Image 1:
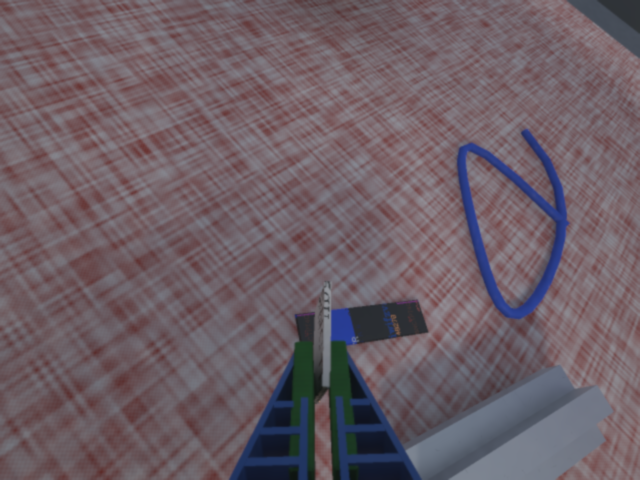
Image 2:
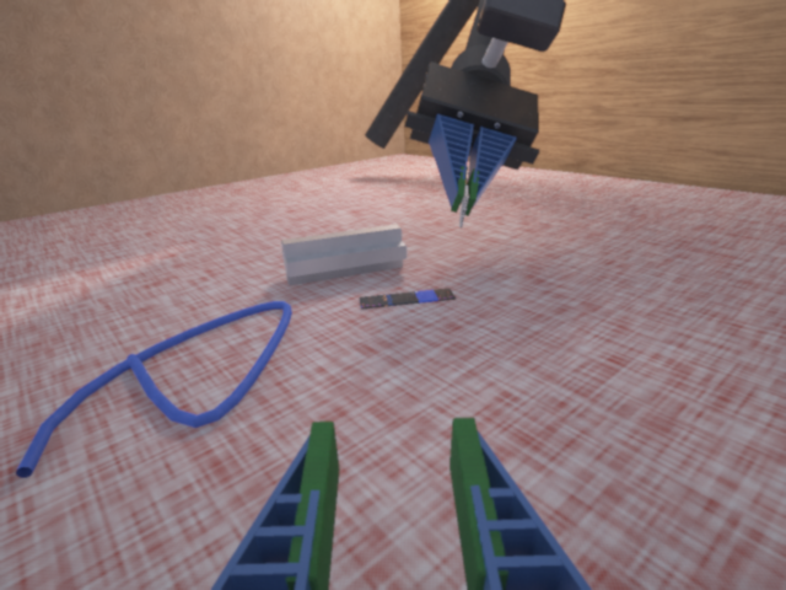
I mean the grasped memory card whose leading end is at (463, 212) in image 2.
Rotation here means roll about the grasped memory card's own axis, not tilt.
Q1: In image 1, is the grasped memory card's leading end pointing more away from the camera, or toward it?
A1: Away
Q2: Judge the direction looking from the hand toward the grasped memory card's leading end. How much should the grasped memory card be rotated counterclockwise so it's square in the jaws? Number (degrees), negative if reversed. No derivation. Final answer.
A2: 9
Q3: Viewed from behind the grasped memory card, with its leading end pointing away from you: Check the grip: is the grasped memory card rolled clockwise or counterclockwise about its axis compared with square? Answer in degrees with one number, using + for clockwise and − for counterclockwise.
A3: 9
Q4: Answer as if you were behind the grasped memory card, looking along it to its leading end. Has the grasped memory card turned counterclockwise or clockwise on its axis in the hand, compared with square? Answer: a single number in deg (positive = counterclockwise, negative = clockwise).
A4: -9
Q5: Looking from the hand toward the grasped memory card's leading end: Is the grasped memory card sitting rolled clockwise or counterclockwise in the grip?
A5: Clockwise
